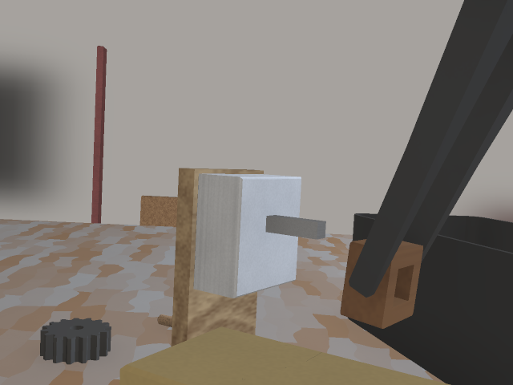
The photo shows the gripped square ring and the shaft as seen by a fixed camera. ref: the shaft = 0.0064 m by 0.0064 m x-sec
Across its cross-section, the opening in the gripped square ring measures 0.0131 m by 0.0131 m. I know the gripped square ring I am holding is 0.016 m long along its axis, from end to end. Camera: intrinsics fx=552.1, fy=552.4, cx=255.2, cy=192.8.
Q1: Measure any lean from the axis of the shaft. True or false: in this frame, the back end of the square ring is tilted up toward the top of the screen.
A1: False
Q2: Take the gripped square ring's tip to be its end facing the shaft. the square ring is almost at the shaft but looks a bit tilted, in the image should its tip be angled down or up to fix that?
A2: its tip should be angled down.
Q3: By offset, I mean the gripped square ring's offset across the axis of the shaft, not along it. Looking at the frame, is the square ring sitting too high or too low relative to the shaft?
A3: Too low
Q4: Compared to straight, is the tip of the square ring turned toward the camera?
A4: No
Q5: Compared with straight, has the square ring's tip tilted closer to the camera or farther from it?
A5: Farther from the camera.
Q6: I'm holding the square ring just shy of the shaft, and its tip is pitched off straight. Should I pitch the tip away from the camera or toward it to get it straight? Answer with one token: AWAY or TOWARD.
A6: TOWARD
